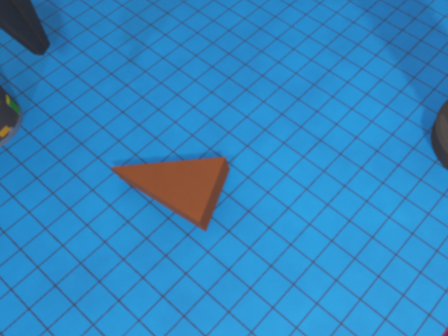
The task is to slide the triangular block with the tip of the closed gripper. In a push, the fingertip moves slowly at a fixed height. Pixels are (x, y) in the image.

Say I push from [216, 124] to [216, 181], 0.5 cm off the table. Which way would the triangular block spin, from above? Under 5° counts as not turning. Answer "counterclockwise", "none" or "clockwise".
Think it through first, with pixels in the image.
In the image, it goes mostly down.
The center of mass is at [181, 186].
The push's line passes right of the center of mass.
Pushing down, right of the center of mass, turns it clockwise.
Answer: clockwise
